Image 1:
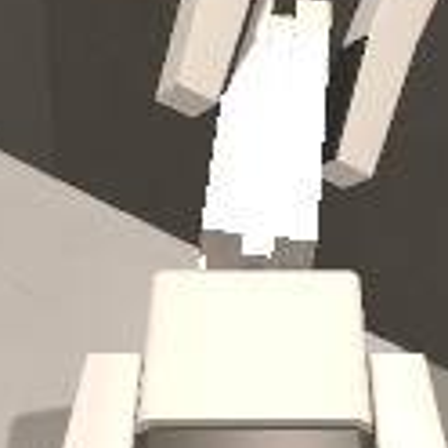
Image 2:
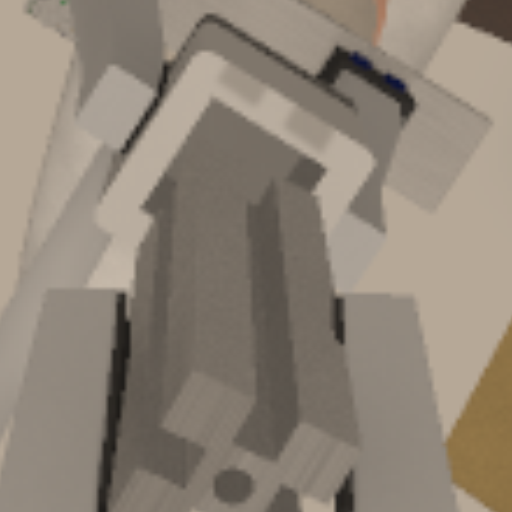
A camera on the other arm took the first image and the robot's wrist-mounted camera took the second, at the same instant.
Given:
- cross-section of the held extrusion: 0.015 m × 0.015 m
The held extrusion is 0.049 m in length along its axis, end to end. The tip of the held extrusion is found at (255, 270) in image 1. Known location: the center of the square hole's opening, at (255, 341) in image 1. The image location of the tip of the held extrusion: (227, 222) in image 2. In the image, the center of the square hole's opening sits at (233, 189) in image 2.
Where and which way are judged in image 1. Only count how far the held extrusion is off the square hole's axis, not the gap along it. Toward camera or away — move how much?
0.9 mm away from the camera.
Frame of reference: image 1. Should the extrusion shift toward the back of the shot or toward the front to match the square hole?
Toward the back
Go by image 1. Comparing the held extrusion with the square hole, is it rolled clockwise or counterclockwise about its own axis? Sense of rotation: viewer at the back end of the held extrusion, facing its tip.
counterclockwise
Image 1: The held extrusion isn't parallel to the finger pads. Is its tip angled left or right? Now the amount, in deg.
left, 1.5°
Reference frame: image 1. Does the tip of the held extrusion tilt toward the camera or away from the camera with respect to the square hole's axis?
away
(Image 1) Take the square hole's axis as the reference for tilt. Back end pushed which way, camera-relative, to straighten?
Away from the camera.
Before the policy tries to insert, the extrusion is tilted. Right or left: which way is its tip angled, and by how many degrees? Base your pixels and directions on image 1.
Left, 4.8 degrees
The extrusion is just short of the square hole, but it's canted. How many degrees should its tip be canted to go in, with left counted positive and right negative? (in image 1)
-4.8°
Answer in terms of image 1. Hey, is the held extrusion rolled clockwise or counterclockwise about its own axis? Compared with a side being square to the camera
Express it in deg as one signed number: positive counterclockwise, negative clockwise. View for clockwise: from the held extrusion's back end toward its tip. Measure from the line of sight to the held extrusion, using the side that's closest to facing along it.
-0.1
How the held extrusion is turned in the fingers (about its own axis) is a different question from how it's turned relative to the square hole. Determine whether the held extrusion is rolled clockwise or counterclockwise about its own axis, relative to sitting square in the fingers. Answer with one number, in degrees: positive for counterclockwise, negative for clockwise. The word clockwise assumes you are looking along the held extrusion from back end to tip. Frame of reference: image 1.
-27.3
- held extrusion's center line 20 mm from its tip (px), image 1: (267, 161)
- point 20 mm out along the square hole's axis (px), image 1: (256, 228)
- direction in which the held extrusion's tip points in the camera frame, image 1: [-0.08, 0.66, -0.74]
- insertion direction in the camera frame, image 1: [0.00, 0.59, -0.81]
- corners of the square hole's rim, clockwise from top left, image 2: (212, 96), (328, 168), (254, 280), (140, 209)
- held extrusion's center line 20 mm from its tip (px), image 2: (229, 308)
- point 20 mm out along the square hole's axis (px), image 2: (232, 241)
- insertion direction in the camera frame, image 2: [0.01, -0.09, 1.00]
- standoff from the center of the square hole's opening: 11.2 mm
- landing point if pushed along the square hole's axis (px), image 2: (228, 194)
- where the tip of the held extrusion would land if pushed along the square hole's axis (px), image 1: (254, 336)
